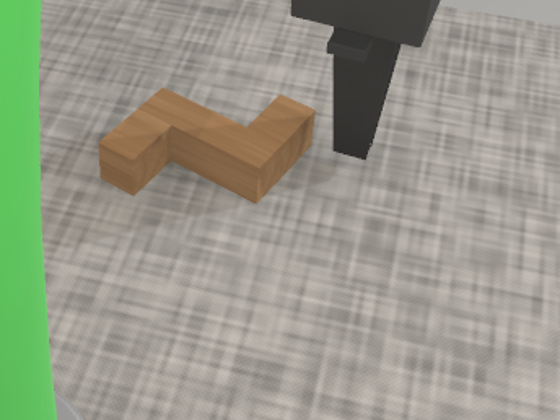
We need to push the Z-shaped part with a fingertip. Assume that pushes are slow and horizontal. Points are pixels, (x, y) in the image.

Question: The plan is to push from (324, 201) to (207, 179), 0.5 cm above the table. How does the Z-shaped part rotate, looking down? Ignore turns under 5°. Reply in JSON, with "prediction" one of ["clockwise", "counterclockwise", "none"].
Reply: {"prediction": "clockwise"}
